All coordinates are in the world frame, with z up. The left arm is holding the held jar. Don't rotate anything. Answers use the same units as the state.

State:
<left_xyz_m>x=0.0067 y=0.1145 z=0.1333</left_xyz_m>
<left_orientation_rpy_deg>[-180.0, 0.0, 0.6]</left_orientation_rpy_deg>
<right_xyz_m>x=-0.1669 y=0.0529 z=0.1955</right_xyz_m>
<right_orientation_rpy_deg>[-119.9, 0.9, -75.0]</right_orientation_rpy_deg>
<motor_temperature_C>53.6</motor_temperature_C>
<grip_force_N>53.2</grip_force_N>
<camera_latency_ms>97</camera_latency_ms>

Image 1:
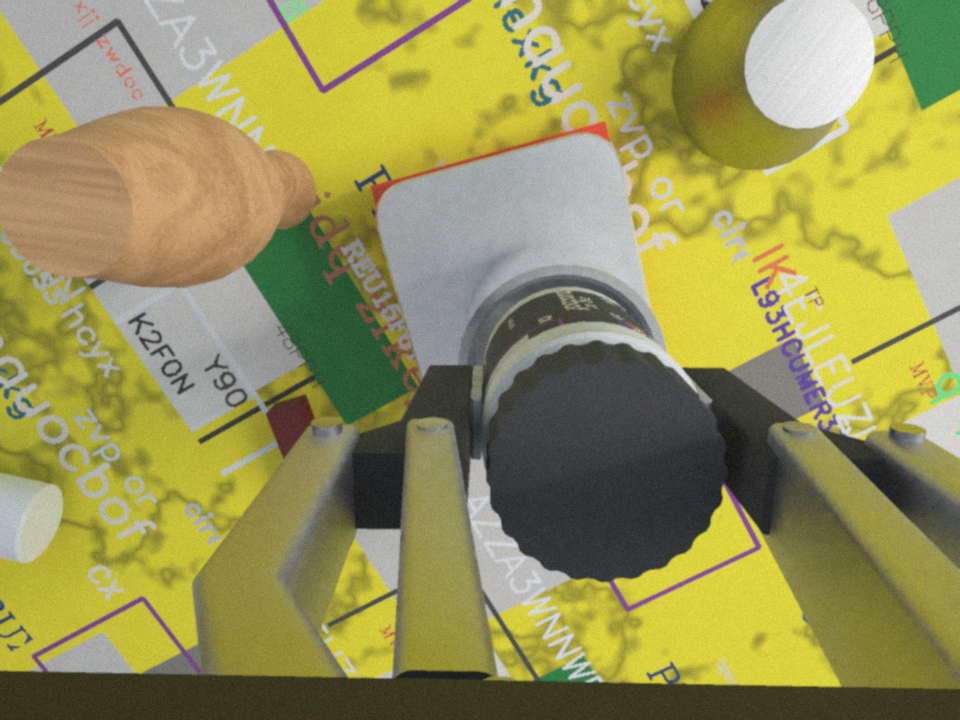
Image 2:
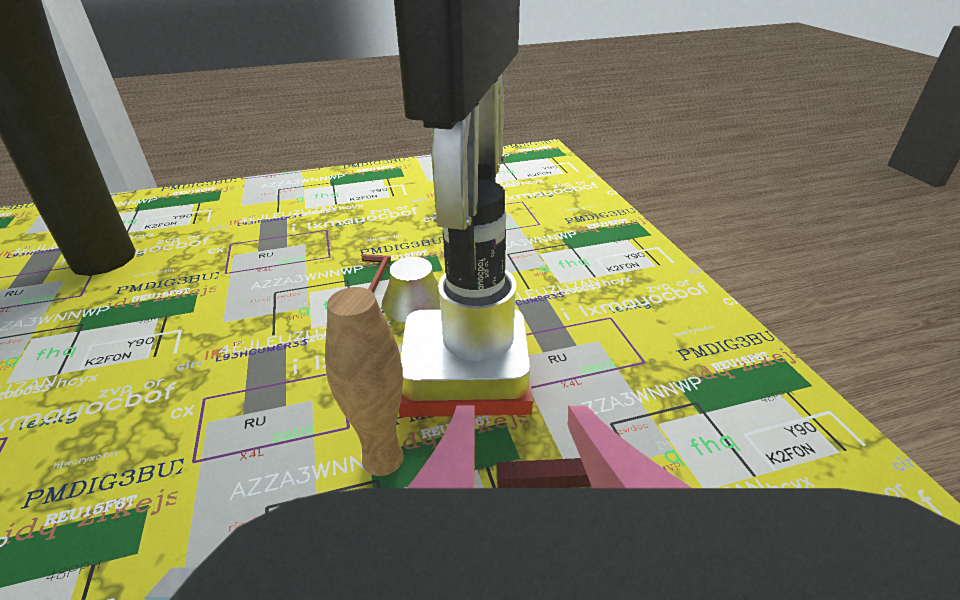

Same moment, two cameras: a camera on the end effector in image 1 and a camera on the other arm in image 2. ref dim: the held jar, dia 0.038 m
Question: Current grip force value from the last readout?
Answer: 53.2 N
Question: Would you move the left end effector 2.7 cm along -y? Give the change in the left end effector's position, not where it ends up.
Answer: x=0.0000 y=-0.0270 z=0.0000
